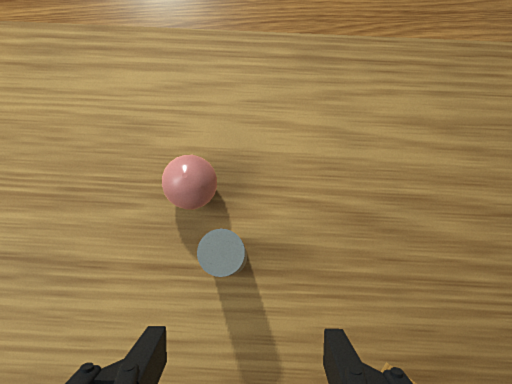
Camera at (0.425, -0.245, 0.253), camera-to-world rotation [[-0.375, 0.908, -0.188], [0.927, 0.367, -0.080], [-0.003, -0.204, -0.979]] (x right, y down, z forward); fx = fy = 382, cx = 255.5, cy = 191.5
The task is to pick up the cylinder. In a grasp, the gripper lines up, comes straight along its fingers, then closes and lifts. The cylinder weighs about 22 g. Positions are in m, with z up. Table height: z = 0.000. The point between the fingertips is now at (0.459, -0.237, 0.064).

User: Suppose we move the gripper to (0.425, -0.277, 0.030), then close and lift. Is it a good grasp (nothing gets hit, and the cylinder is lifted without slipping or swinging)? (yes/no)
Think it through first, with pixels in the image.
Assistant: Open fingertips: (142, 248) and (268, 250)
Their height above the table: 0.030 m
Way in: clear.
The fingers overlap it by 0.024 m from their tips.
Width at the pads: 0.024 m
Once gripped, the pads press on it head-on.
Weight: about 22 g
Center of mass: (224, 254)
The pads can hold that.
Answer: yes
